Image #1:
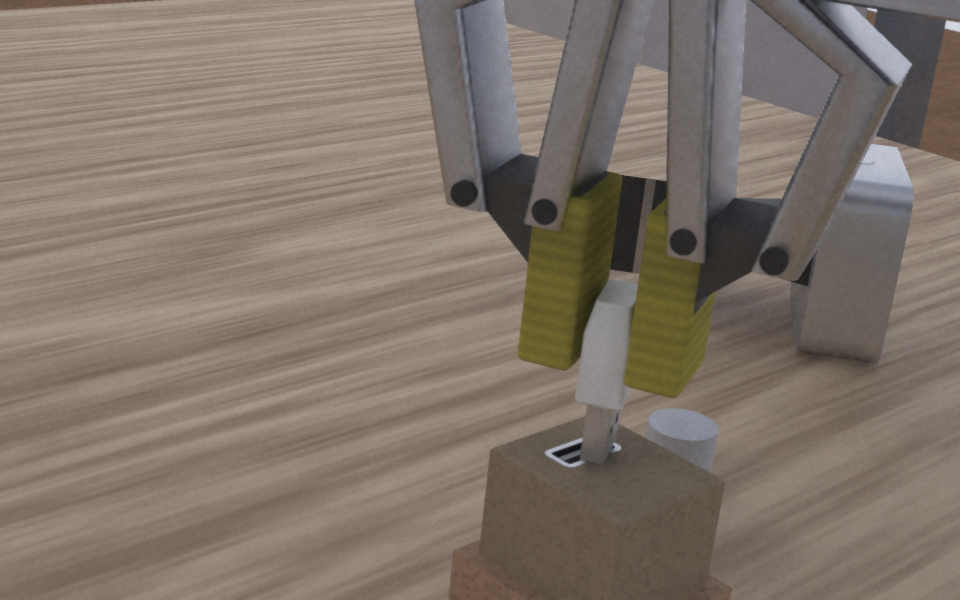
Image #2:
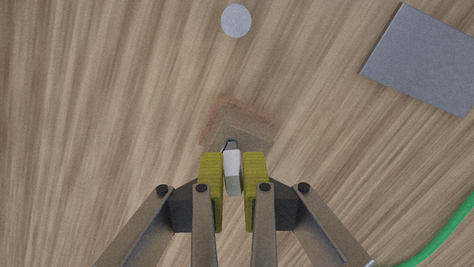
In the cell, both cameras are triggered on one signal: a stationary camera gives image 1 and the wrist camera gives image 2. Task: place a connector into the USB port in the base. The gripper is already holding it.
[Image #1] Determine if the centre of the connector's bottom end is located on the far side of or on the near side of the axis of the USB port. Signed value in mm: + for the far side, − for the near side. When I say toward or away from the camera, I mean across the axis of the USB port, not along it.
-0.5
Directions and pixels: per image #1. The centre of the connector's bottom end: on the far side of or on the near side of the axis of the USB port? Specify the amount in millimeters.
Near side, 0.5 mm
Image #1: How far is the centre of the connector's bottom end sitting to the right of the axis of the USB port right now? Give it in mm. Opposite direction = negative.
2.7
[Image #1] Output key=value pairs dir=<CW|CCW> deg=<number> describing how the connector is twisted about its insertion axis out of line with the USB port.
dir=CCW deg=31
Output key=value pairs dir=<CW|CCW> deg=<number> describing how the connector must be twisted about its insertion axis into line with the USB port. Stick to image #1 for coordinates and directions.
dir=CW deg=31
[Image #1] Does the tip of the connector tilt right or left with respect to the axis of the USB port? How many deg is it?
0°
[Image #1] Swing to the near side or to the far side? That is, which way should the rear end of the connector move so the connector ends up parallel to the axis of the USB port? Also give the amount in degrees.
0°
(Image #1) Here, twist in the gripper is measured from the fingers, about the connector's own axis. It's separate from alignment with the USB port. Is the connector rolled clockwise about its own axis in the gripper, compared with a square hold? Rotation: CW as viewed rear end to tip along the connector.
No
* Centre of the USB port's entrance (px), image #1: (583,450)
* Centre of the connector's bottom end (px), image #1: (598,449)
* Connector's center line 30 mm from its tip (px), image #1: (619,299)
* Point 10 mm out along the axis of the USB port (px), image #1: (590,402)
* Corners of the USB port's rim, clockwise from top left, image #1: (549,453), (596,436), (616,447), (569,464)
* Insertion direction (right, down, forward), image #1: [-0.10, 0.92, 0.37]
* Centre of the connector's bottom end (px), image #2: (232,150)
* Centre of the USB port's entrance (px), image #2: (228,149)
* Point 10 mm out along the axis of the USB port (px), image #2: (227,159)
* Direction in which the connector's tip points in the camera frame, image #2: [-0.02, -0.47, 0.88]
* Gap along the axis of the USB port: 1.0 mm
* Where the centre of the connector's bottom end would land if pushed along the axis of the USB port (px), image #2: (232,149)
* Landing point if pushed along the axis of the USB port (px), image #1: (597,453)
